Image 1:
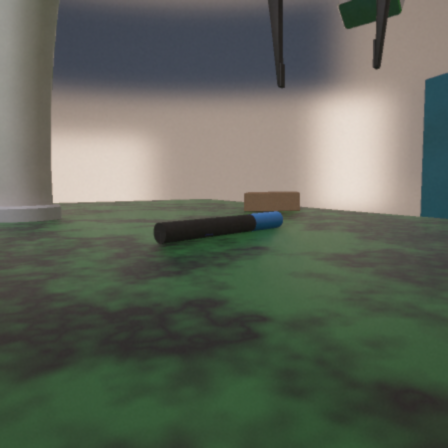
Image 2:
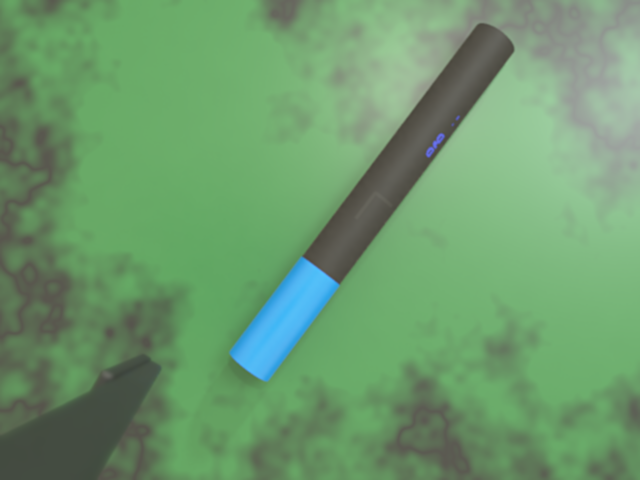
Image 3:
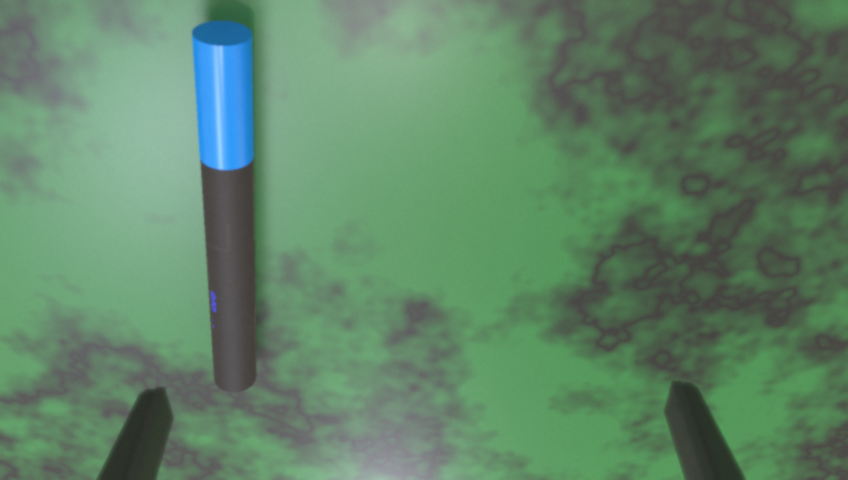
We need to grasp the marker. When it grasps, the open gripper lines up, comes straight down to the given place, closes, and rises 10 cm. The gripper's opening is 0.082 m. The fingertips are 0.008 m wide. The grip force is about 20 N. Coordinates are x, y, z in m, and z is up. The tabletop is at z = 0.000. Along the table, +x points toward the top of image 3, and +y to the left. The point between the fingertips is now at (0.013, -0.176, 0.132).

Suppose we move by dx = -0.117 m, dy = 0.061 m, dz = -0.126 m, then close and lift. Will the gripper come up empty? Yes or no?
No

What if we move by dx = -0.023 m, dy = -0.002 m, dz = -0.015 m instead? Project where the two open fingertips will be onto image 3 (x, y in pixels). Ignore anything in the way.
(218, 419) and (635, 414)
